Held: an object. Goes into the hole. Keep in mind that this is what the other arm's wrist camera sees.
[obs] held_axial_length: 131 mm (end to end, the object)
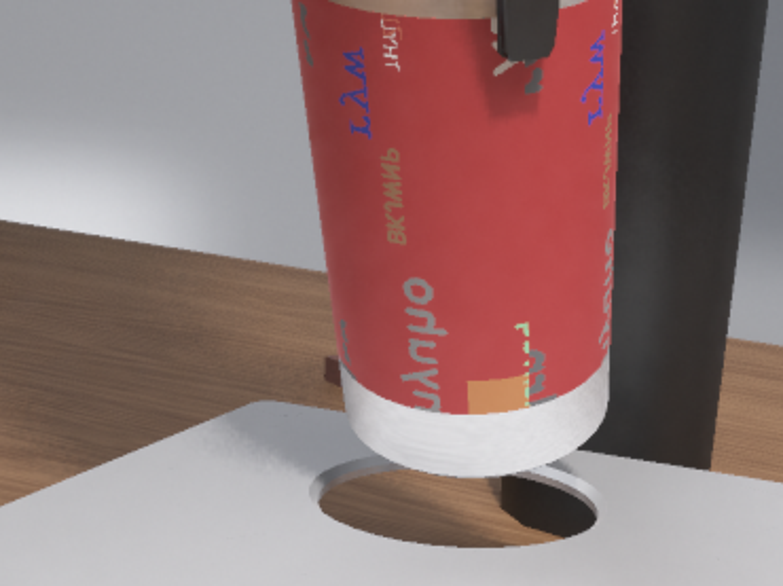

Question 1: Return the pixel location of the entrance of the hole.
(460, 494)

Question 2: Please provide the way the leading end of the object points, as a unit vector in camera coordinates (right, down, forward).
[-0.04, 0.77, 0.64]

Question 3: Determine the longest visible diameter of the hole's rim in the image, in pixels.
280 px

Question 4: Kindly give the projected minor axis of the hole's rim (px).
89 px

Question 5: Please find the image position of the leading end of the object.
(478, 403)

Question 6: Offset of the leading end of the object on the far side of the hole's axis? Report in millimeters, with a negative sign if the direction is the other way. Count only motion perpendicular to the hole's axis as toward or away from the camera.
-0.8

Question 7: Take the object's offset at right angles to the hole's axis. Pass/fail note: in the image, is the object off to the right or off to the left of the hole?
Off to the right

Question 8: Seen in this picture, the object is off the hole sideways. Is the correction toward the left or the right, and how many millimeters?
Toward the left, 2.7 mm

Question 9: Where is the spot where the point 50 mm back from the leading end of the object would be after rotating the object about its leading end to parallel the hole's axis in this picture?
(492, 176)

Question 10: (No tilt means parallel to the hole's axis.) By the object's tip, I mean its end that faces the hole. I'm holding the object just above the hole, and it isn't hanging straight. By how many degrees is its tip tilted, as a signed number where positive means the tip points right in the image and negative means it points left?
5°

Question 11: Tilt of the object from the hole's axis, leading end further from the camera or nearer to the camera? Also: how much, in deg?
Further, 21°

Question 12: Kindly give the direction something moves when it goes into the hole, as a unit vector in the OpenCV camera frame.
[-0.10, 0.94, 0.32]

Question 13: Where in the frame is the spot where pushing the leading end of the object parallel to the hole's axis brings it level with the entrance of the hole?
(472, 496)
